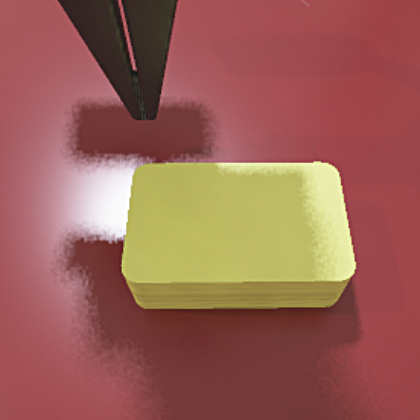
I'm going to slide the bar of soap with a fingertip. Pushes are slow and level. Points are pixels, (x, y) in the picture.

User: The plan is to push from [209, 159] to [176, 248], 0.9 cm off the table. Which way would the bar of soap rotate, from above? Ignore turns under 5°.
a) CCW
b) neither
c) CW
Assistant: a
